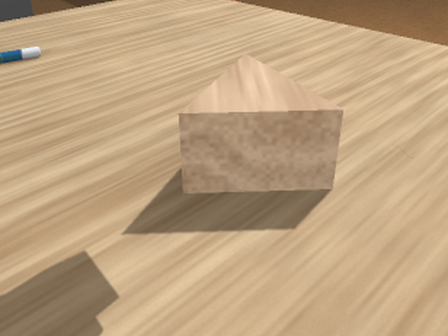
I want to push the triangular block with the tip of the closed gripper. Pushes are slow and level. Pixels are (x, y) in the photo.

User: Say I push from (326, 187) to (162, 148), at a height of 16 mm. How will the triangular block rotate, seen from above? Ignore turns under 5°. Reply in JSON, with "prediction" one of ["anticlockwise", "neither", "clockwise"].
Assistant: {"prediction": "clockwise"}
